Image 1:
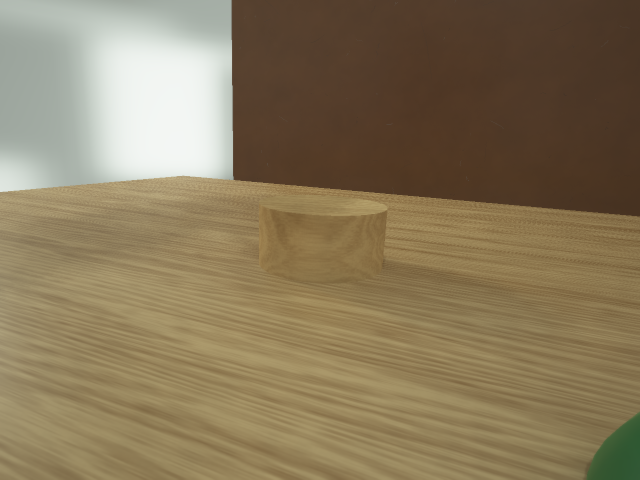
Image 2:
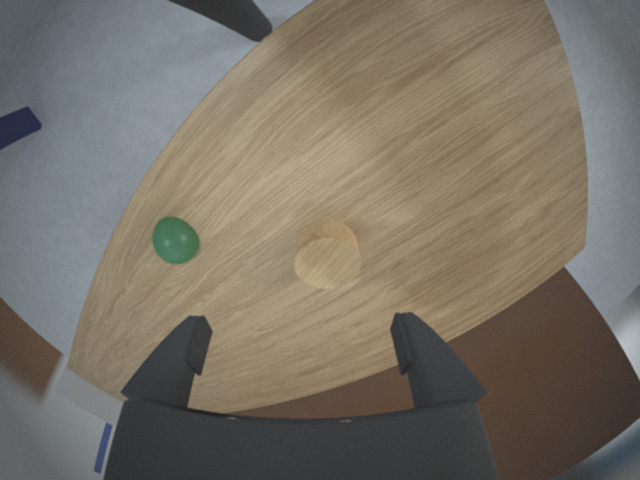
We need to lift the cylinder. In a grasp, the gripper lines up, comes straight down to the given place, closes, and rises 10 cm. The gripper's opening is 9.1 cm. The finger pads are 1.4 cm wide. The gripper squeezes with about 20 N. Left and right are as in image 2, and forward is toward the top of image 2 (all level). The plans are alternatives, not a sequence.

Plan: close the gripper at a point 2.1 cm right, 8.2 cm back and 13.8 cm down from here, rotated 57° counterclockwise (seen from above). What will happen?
It's held firmly, and lifts cleanly.

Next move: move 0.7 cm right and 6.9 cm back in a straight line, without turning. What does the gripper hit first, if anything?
Nothing

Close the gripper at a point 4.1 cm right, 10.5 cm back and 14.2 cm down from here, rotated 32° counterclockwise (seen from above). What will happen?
A finger catches its edge, and pushes it aside.

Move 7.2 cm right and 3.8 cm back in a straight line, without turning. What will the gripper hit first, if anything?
Nothing

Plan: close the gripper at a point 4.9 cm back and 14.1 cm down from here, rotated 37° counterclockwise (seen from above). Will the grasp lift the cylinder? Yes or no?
No

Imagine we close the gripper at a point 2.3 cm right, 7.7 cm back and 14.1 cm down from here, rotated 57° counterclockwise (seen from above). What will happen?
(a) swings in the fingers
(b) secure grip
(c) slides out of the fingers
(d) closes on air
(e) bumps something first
b

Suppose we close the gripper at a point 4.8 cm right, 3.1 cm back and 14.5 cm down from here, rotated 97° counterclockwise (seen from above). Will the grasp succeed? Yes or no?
No

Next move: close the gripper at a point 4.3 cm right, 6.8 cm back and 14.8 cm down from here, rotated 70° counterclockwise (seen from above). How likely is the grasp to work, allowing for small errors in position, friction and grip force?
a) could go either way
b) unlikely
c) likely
a

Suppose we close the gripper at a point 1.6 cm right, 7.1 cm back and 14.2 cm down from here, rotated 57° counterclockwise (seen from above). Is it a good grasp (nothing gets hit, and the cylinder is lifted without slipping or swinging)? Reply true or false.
true

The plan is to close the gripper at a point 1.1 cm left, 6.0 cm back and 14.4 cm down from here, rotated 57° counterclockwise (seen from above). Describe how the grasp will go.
It slips out as the fingers close.

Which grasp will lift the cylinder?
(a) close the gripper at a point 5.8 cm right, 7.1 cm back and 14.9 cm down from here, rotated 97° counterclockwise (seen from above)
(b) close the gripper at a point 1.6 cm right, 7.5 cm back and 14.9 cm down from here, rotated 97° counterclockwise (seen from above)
(b)

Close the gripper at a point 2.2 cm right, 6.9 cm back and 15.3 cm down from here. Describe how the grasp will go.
It's held firmly, and lifts cleanly.

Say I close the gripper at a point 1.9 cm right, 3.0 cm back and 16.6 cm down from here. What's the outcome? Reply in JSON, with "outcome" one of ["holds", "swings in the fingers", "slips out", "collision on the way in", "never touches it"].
{"outcome": "collision on the way in"}
